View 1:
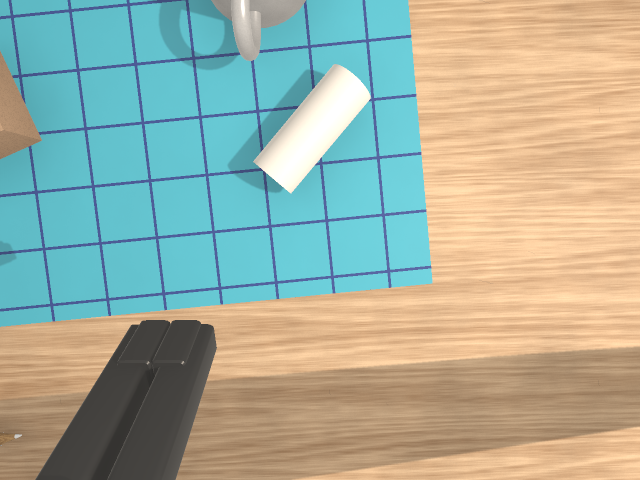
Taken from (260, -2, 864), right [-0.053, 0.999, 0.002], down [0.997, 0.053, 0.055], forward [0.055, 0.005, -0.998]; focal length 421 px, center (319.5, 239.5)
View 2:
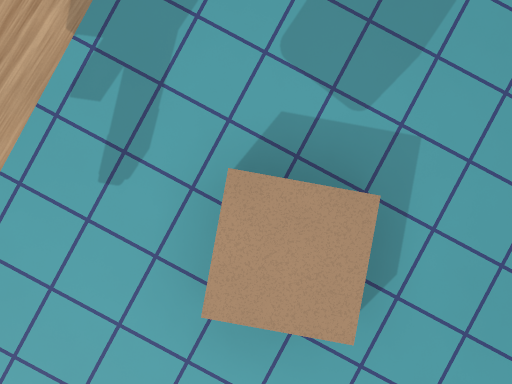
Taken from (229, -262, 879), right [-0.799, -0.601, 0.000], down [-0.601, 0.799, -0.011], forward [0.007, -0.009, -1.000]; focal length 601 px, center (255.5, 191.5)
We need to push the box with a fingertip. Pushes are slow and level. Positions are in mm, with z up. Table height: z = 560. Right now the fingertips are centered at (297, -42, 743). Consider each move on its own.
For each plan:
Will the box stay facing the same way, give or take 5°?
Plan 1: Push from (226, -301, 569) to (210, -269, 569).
Yes.
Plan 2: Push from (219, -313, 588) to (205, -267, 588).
Yes.
